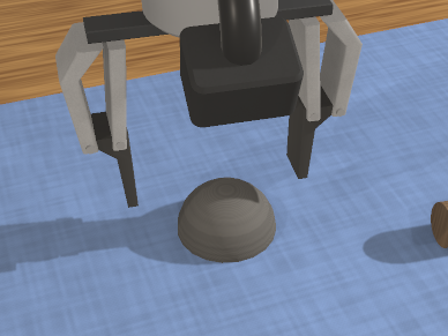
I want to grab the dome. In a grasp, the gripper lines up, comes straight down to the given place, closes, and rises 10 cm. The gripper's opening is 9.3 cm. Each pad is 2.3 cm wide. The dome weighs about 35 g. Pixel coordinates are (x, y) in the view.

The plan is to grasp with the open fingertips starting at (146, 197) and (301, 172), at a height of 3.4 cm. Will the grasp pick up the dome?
No
